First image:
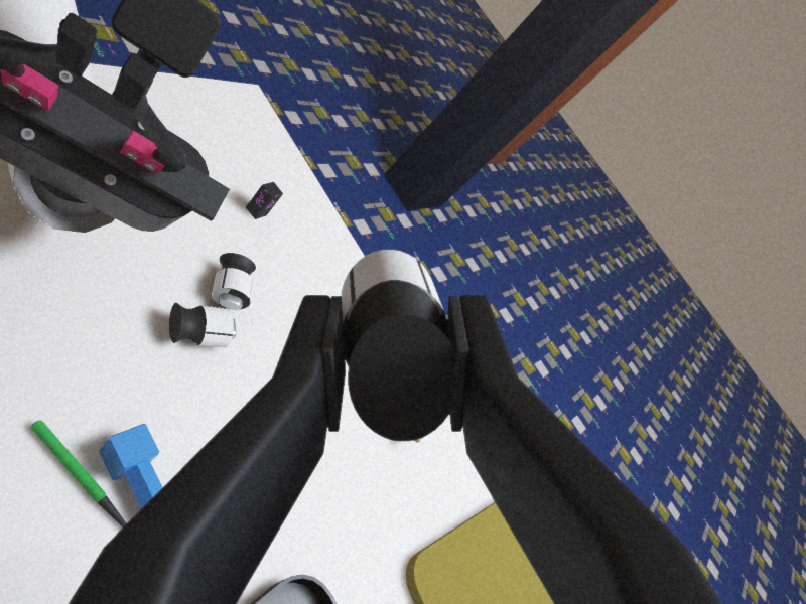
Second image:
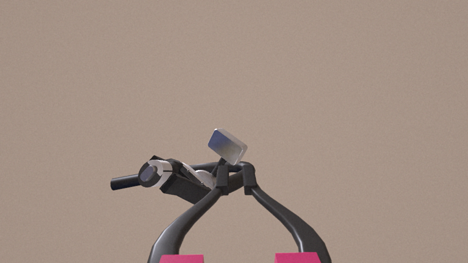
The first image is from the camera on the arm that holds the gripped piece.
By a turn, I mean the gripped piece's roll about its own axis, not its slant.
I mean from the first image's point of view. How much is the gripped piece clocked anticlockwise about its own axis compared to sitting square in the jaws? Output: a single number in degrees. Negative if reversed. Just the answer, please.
5
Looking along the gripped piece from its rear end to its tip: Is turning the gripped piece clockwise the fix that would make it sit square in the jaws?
Yes
